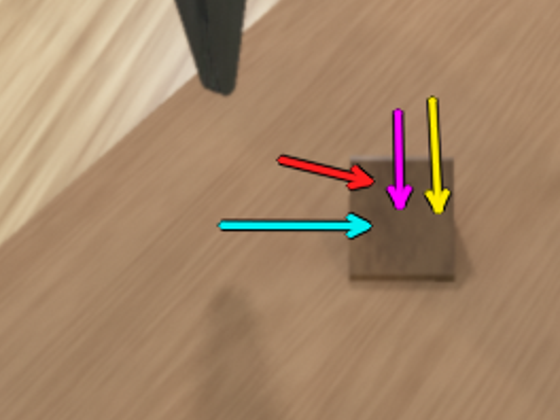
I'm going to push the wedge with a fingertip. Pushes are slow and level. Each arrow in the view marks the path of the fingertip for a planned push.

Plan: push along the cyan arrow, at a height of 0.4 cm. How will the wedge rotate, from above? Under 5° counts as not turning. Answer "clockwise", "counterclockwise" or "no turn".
no turn

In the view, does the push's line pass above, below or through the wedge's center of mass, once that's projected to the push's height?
Through it
